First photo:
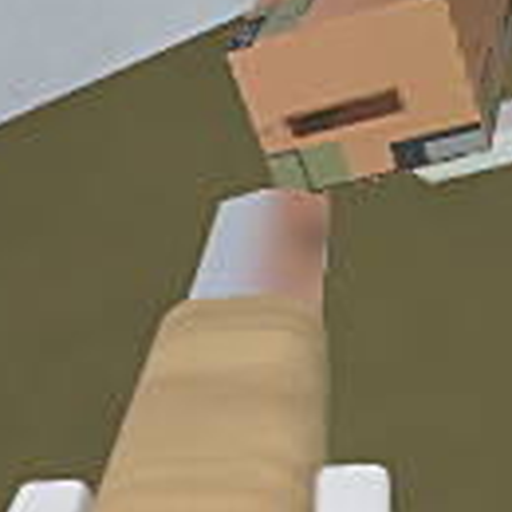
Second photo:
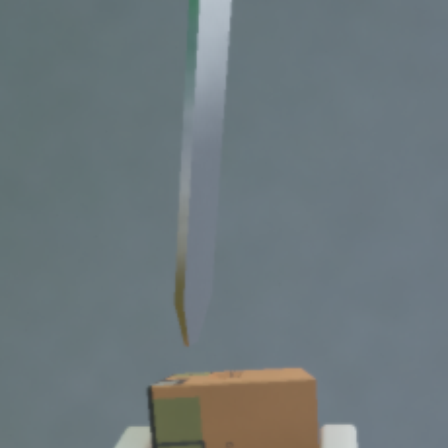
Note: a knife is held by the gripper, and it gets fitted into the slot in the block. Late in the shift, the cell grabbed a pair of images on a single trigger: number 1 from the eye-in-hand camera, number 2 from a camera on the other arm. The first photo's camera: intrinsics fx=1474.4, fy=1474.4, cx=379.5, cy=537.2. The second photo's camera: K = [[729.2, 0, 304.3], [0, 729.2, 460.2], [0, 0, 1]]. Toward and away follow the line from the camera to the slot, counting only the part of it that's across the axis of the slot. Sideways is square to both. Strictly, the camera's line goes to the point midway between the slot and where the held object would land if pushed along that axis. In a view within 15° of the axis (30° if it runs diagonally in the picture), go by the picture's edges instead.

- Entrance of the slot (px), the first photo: (343, 117)
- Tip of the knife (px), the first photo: (278, 191)
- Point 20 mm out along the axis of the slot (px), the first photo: (318, 177)
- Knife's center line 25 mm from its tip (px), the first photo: (269, 238)
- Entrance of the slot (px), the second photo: (225, 375)
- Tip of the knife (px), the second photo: (191, 343)
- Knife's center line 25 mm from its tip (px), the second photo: (200, 194)
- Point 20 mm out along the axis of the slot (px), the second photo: (217, 248)
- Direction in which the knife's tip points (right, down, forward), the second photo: [-0.11, 0.92, 0.36]
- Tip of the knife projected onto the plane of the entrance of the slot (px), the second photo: (193, 373)
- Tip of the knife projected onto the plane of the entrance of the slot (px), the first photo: (285, 175)
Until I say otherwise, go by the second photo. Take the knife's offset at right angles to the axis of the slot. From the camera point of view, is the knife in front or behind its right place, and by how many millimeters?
Behind, 11.7 mm
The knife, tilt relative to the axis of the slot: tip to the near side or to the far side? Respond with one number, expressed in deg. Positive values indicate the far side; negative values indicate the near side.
13
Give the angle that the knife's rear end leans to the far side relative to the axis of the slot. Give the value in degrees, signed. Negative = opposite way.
-13
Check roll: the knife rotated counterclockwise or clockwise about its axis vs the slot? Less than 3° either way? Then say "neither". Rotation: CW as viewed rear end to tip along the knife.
Clockwise
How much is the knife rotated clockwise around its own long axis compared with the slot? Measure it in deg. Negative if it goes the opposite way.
14
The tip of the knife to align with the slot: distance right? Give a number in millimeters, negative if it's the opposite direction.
5.4
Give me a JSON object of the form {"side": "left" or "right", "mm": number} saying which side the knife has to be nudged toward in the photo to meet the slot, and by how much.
{"side": "right", "mm": 5.4}
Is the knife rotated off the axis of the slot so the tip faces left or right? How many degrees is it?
Left, 7°
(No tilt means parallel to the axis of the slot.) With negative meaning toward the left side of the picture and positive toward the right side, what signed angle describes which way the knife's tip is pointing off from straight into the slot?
-7°
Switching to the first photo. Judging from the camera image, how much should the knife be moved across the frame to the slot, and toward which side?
4.3 mm toward the right
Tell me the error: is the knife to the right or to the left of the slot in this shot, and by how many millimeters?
To the left, 4.3 millimeters
